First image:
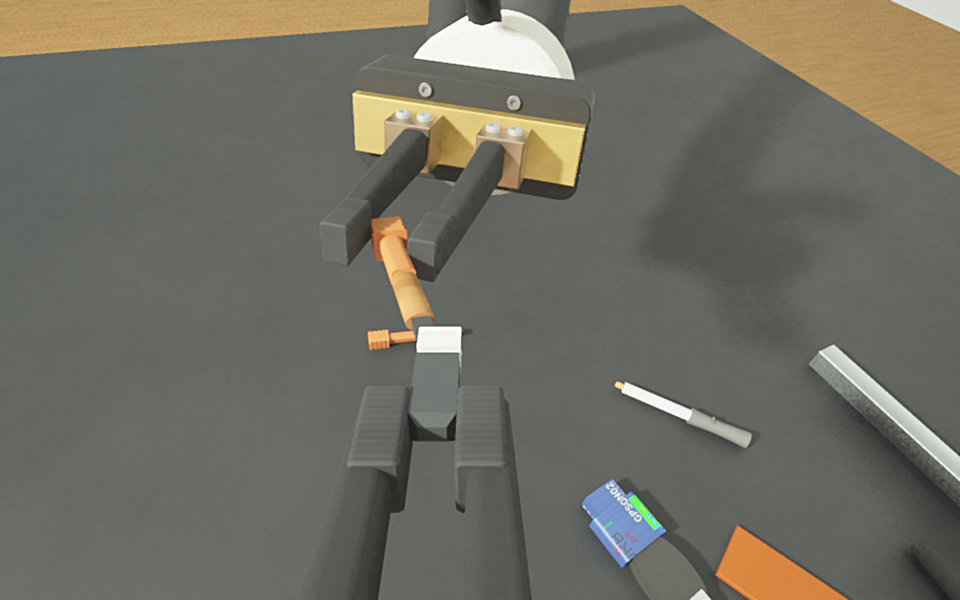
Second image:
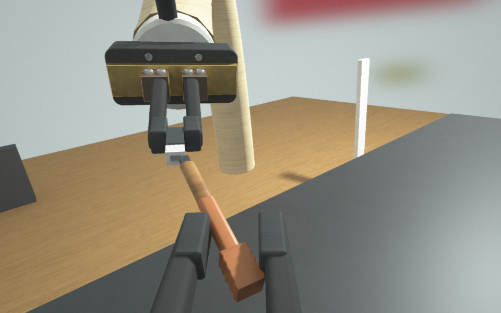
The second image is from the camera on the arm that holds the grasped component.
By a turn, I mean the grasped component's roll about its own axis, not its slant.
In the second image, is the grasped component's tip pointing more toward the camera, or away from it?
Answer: away
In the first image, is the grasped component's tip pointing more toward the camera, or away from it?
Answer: toward
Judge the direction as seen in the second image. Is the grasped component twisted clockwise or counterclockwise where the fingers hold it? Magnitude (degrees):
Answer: 8° clockwise
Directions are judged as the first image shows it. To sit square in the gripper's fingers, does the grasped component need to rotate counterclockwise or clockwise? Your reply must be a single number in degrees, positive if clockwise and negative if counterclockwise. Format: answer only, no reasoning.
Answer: 8
